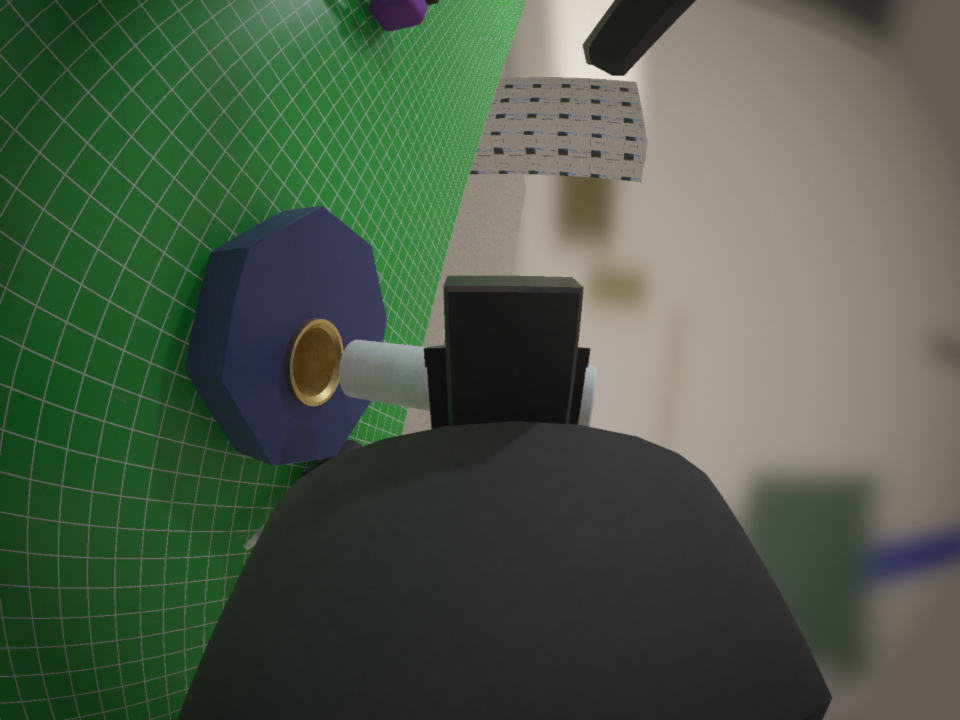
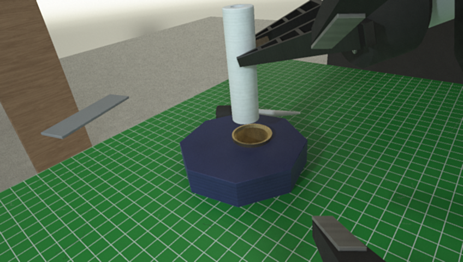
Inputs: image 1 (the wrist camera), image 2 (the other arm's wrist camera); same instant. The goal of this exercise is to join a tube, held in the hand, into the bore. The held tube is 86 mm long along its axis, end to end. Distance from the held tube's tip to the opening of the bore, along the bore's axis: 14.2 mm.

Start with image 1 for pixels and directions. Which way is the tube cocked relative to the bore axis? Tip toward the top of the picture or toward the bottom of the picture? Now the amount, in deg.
0°
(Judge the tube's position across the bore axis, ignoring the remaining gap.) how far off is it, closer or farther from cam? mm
farther, 5 mm
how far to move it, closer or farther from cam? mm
closer, 5 mm
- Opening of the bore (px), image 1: (319, 363)
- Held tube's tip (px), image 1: (355, 368)
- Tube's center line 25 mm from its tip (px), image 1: (414, 376)
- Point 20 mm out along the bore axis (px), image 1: (361, 369)
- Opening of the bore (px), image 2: (251, 133)
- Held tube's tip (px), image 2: (245, 117)
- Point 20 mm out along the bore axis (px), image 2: (250, 112)
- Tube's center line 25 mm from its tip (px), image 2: (243, 89)
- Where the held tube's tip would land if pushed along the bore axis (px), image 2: (246, 132)
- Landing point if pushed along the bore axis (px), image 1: (326, 364)
